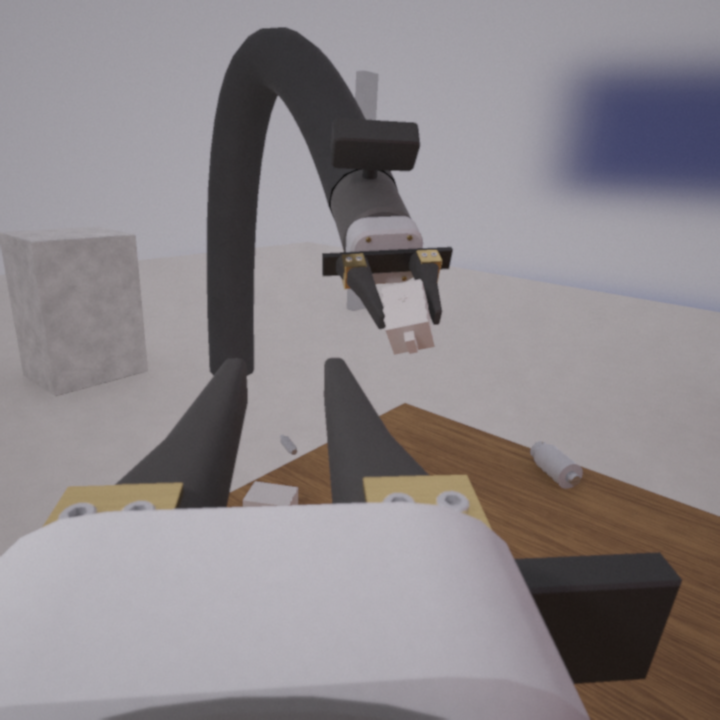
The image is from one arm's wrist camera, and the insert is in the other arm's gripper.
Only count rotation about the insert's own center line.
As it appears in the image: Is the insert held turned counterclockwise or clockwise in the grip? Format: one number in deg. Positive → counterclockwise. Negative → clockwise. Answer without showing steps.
20
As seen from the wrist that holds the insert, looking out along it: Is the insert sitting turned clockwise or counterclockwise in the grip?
clockwise
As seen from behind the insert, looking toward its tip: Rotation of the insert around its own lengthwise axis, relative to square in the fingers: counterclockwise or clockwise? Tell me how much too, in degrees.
clockwise, 20 degrees
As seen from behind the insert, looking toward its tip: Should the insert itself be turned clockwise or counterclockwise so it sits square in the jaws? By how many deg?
counterclockwise, 20 degrees
